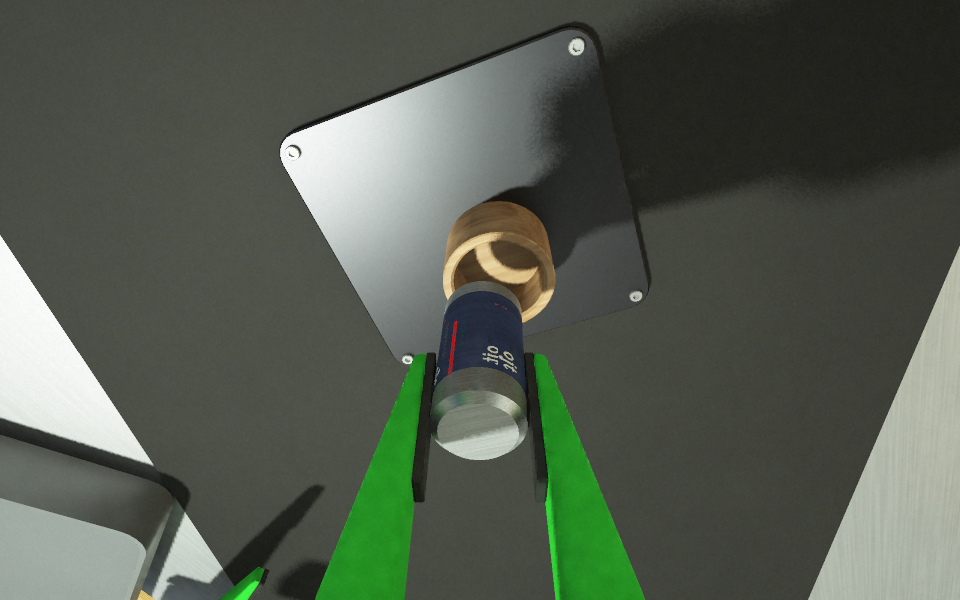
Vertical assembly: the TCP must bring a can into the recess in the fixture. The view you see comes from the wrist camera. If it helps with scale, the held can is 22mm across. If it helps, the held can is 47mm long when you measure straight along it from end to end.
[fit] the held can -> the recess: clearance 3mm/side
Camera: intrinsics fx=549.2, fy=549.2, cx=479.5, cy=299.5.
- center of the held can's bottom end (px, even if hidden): [483, 309]
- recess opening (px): [499, 283]
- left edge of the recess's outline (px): [453, 283]
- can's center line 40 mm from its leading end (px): [478, 409]
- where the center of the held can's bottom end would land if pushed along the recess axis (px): [483, 287]
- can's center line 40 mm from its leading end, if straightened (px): [482, 408]
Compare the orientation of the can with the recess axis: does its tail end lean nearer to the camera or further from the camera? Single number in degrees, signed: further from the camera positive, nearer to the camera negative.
0
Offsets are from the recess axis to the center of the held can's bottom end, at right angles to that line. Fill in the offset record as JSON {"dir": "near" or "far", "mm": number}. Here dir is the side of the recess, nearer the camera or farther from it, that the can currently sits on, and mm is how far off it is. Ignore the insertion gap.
{"dir": "far", "mm": 1.4}
